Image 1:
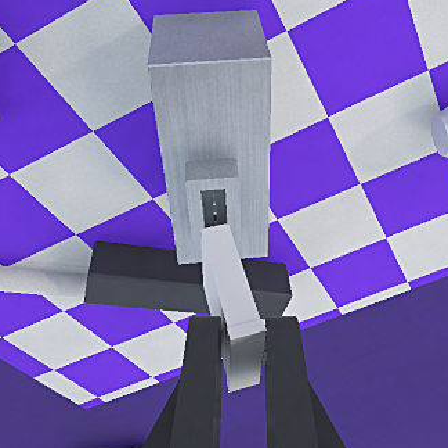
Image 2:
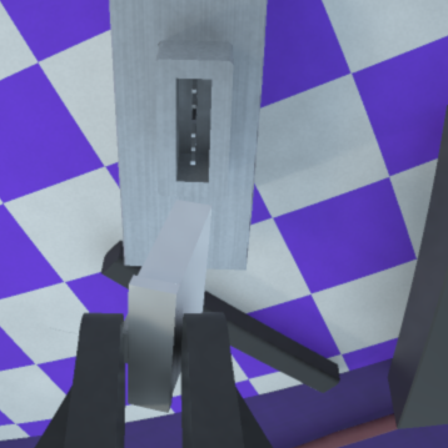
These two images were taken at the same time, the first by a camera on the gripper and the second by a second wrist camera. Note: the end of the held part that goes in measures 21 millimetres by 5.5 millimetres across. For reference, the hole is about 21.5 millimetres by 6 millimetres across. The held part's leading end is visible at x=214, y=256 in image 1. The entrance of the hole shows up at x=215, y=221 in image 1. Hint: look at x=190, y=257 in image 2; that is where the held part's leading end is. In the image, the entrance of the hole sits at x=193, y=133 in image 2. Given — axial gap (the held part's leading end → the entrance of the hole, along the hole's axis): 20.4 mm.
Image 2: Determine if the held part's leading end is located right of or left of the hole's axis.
Right
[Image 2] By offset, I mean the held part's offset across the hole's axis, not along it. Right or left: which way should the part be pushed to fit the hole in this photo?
It should be pushed to the left.
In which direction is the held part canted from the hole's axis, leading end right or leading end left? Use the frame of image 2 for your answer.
Right
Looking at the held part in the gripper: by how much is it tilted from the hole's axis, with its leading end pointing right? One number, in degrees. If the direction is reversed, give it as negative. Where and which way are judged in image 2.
11.1
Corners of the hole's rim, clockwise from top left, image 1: x=200, y=190, x=225, y=188, x=228, y=249, x=206, y=250
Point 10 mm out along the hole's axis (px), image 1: x=217, y=251
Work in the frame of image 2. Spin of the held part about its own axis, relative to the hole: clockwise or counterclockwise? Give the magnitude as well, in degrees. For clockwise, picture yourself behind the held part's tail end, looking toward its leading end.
Clockwise, 1.4°
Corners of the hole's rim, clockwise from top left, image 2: x=175, y=78, x=212, y=79, x=208, y=182, x=176, y=181
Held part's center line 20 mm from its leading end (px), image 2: x=155, y=340
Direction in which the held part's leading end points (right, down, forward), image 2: [0.28, -0.37, 0.89]
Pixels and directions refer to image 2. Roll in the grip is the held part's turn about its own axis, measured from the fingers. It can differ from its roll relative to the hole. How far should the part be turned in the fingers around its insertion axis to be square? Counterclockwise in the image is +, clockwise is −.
1.6°
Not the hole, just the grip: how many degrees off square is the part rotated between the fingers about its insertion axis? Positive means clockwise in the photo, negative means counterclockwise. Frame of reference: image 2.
1.6°
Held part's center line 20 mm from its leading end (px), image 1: x=241, y=348
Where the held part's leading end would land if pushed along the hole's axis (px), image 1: x=210, y=190
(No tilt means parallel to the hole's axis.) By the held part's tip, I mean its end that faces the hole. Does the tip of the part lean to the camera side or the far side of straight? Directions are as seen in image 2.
It leans to the far side, by 7.4°.
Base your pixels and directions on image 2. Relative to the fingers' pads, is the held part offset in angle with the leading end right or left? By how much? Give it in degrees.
Right, 16.2°
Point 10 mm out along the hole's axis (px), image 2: x=190, y=166
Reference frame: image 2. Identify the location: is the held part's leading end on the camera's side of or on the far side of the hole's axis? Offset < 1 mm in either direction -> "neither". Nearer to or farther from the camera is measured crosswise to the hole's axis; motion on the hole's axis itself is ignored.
Far side
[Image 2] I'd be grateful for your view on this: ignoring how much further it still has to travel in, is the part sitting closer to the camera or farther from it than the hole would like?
farther
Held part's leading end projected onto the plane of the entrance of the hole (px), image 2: x=195, y=180
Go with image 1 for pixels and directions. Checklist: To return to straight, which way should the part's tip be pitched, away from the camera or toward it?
The tip should be pitched 7.7° away from the camera.
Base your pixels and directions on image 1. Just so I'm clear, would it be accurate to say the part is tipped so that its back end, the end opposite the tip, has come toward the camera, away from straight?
No
